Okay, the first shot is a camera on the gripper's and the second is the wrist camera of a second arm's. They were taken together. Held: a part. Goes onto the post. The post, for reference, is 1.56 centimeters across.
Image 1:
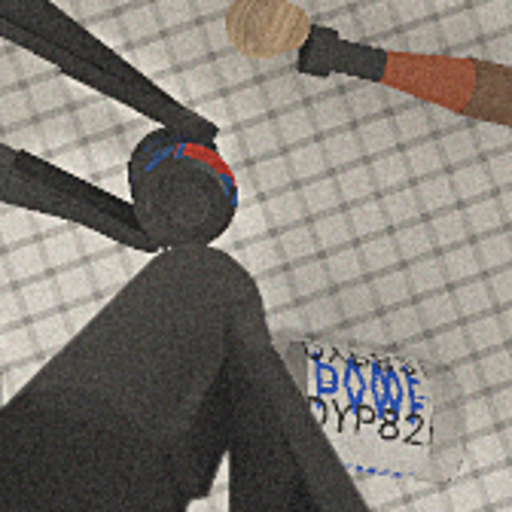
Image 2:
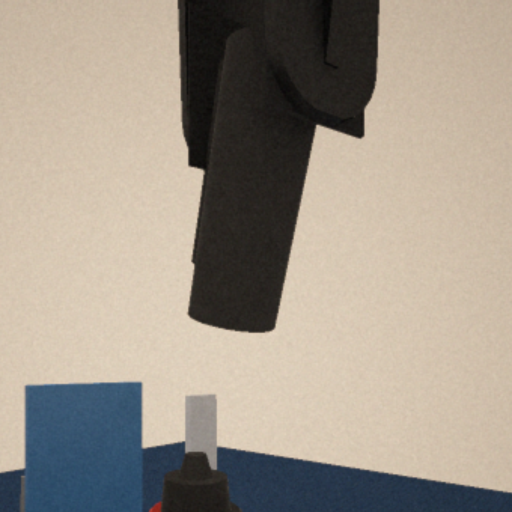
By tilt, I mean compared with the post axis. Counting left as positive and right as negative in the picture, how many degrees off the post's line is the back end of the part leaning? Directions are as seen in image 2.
-9°
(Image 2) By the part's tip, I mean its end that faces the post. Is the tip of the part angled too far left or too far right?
Too far left
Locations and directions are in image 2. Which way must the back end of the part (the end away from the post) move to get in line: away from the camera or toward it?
Away from the camera
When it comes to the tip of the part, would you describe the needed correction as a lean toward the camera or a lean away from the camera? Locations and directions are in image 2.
Toward
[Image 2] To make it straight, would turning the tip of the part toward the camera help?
Yes
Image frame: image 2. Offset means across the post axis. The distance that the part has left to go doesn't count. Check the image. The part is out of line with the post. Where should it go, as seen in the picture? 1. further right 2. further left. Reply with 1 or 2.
2
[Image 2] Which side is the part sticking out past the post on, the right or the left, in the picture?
right
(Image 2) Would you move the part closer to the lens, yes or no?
Yes
